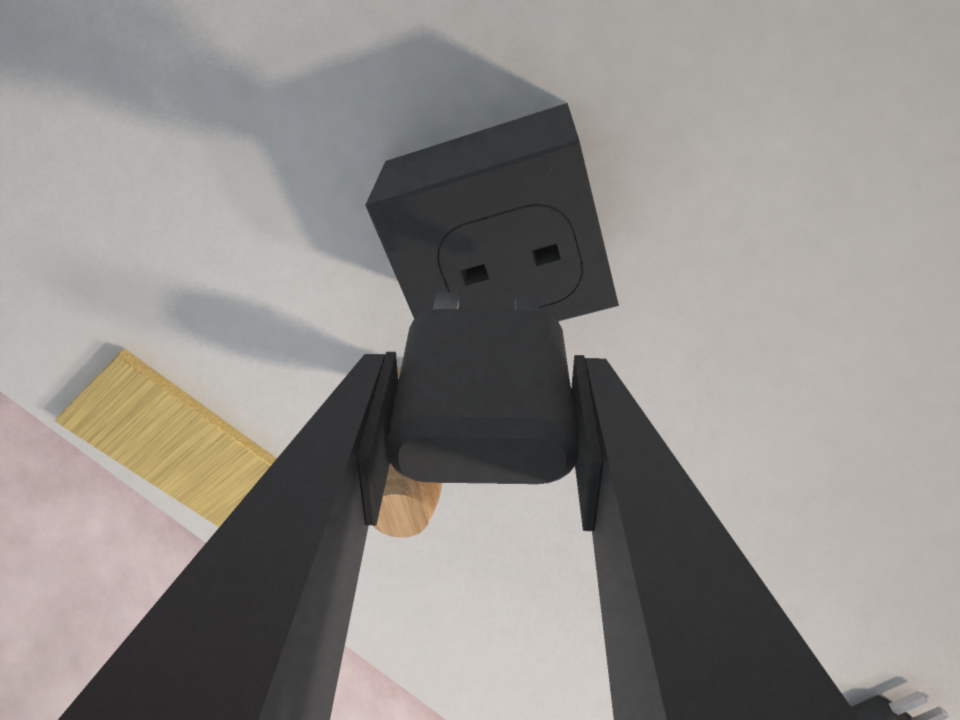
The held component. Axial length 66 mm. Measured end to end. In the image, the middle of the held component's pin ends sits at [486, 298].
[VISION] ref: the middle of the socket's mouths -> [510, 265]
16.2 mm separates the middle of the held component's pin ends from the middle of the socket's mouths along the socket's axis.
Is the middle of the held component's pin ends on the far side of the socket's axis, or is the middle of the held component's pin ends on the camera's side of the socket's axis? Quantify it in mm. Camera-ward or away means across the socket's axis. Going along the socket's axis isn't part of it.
Far side, 2.4 mm
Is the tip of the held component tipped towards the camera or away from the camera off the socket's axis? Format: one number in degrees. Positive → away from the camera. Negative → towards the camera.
-1
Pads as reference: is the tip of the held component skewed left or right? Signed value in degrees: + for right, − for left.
-1
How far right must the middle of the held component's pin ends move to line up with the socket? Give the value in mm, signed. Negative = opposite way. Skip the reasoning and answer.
+6.5
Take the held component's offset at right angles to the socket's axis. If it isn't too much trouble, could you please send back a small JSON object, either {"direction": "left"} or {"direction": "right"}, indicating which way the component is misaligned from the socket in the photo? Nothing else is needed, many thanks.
{"direction": "left"}
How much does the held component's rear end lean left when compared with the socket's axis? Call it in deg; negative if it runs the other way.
0
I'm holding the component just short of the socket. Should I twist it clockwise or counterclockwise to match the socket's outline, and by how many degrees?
Counterclockwise, 18 degrees.
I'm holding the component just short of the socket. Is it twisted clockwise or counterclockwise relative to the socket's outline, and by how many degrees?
Clockwise, 18 degrees.
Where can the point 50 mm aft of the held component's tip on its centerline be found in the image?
[483, 411]
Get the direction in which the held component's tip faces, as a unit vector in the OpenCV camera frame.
[0.02, -0.57, 0.82]
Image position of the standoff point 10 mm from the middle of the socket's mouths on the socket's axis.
[510, 280]
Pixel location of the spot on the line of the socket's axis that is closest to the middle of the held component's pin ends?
[510, 290]
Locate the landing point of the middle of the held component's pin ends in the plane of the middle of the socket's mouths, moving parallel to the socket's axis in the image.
[488, 272]
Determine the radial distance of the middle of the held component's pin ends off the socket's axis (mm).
7.0 mm
